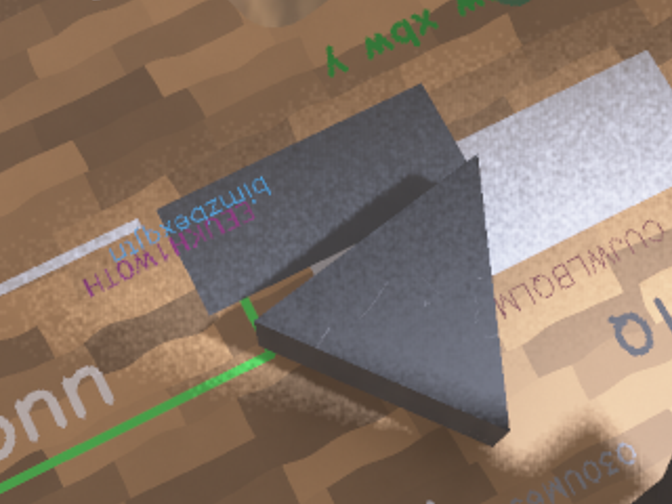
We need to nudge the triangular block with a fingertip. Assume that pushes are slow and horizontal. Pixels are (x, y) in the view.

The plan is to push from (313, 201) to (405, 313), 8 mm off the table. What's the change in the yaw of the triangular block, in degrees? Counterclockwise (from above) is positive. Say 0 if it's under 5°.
0
